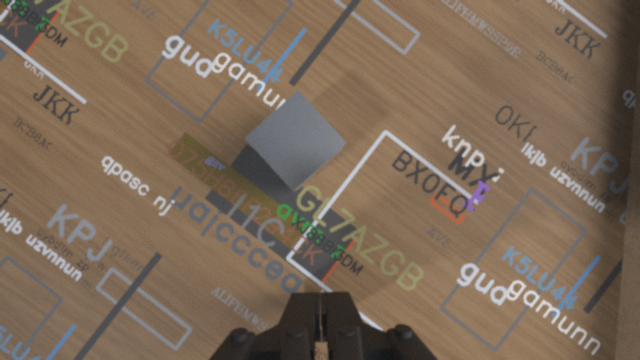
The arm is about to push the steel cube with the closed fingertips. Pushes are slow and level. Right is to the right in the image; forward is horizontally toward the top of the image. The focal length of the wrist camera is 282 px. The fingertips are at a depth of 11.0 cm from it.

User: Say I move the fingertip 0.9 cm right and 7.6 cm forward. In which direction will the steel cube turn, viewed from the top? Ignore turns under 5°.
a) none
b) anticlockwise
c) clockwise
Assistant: b
